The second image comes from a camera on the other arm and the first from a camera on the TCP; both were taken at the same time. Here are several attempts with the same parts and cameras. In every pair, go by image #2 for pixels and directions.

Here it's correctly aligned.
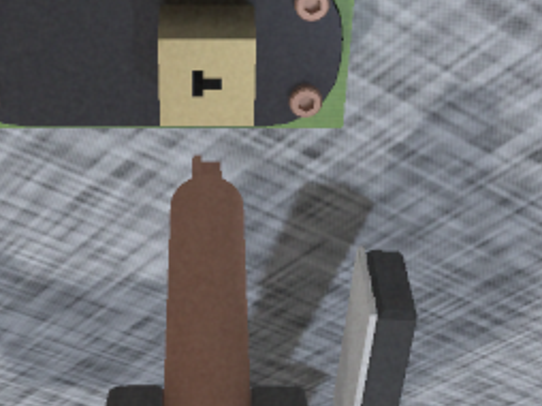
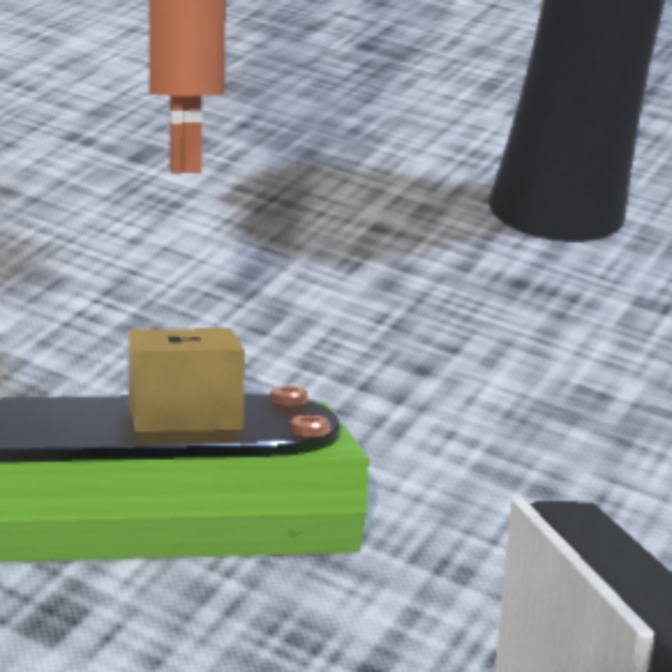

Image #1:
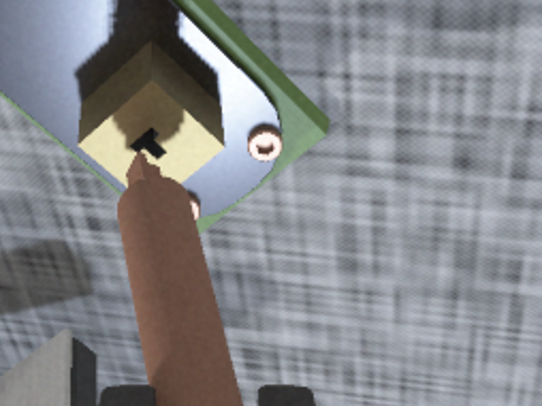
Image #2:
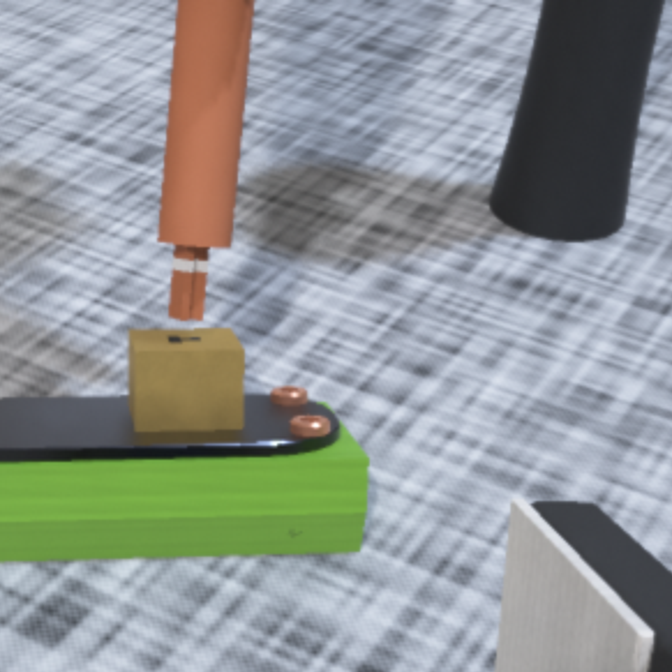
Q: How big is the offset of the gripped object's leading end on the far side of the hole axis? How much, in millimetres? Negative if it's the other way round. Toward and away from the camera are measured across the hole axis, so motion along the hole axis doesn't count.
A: -2
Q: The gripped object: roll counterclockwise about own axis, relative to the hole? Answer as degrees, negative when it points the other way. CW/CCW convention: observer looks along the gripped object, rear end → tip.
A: 20
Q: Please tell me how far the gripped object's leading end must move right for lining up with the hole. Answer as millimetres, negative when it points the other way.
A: 0
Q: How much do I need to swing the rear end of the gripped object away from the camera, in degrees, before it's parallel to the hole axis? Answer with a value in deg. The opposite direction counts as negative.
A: -6
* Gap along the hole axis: 3 mm

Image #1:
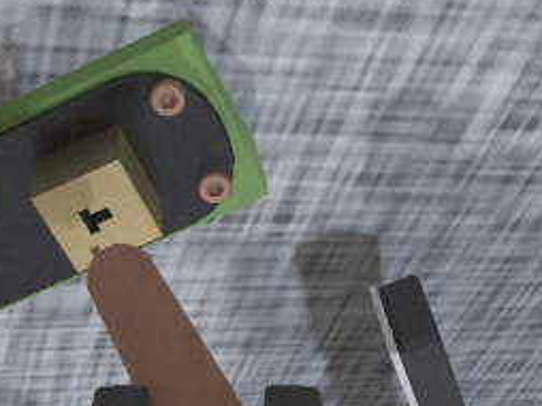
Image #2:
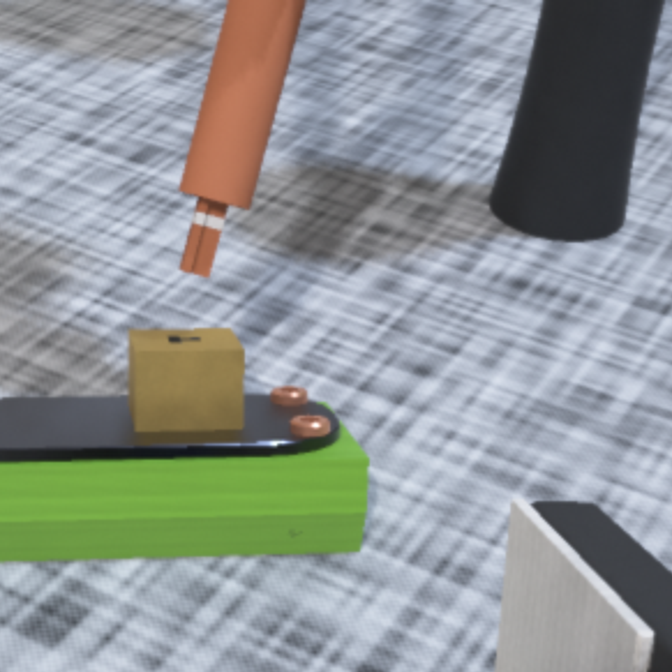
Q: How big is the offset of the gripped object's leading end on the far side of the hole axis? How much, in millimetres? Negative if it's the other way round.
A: -1
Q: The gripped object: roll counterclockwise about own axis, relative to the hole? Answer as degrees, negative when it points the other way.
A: -1
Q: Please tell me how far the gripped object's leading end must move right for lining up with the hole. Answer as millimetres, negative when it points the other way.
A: -1
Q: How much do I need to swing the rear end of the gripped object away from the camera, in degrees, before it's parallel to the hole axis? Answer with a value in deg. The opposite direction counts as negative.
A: -8
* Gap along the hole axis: 9 mm
